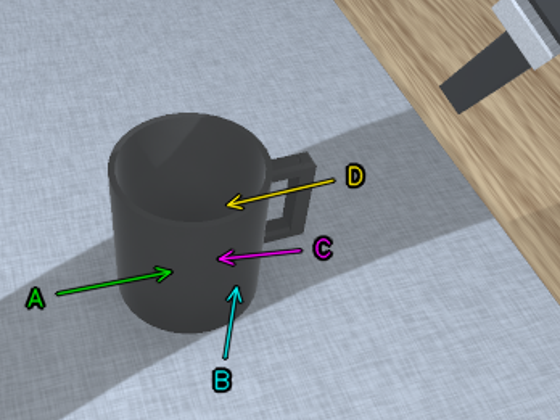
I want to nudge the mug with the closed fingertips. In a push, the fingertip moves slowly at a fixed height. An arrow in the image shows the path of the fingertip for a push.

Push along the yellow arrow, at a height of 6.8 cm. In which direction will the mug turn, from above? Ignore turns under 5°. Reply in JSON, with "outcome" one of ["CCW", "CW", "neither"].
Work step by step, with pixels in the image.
The push goes from [333, 180] to [228, 205].
In the image, it goes mostly left.
The center of mass is at [199, 231]. Projected to the push's height, it's at [200, 191].
The push's line passes below the center of mass.
Pushing left, below the center of mass, turns it clockwise.
Answer: {"outcome": "CW"}
